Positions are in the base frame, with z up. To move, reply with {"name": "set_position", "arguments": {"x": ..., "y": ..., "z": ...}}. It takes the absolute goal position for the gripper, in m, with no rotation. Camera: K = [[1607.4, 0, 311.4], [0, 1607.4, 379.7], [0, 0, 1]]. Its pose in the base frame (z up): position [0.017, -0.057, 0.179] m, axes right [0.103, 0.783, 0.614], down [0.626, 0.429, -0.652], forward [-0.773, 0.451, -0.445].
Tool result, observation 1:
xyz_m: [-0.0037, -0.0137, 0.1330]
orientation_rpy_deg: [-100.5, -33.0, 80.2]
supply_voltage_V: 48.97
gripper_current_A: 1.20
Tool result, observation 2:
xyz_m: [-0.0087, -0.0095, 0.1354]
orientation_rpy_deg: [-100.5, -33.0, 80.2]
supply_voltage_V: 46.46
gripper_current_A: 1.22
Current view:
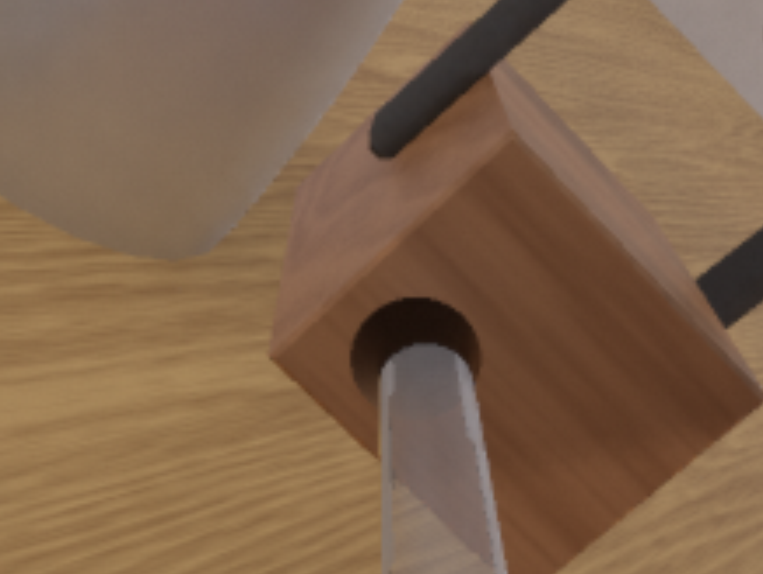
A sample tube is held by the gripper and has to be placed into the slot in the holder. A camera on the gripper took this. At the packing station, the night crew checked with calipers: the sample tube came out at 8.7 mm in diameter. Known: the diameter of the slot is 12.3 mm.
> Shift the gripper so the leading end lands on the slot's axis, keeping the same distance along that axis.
{"name": "set_position", "arguments": {"x": -0.0090, "y": -0.0104, "z": 0.1354}}
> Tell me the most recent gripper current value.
1.22 A
